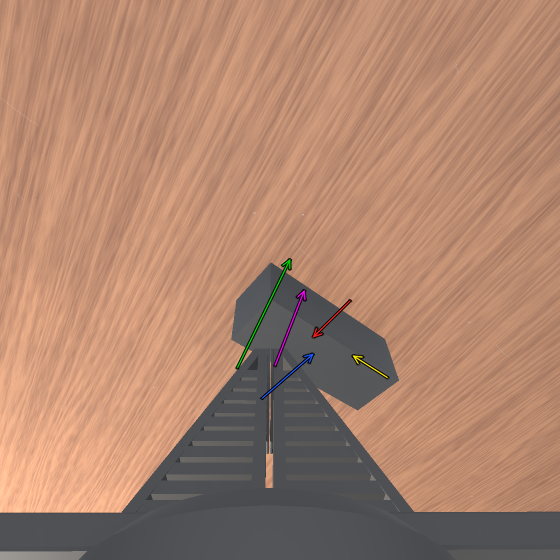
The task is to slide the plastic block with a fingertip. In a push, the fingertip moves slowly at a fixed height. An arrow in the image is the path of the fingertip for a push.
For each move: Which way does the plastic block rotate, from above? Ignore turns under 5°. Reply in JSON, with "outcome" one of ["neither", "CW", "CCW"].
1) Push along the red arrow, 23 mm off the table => {"outcome": "CCW"}
